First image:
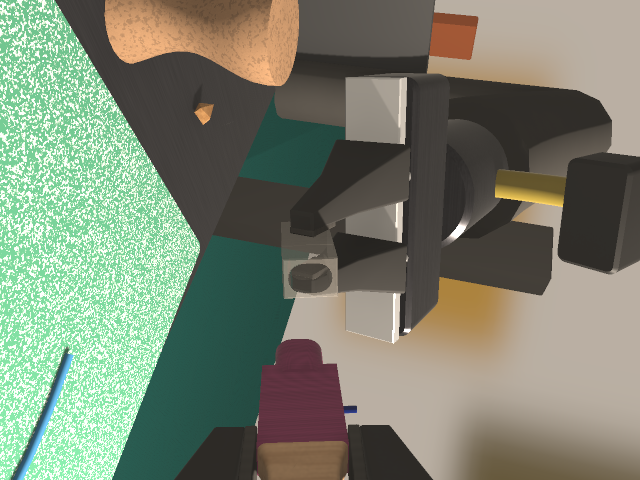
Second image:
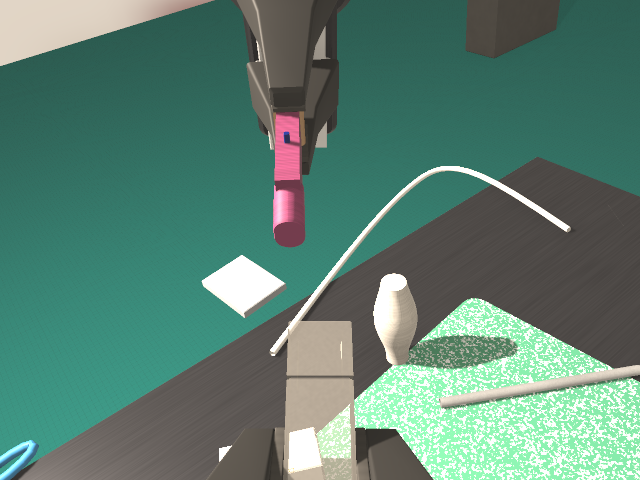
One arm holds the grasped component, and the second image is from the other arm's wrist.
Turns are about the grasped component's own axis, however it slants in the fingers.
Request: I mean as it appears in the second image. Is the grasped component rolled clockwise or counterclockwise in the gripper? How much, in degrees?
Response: 0°

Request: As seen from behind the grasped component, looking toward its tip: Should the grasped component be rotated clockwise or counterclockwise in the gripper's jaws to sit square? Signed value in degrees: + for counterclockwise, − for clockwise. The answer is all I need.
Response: 0

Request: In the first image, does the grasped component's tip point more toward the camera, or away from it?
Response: Away
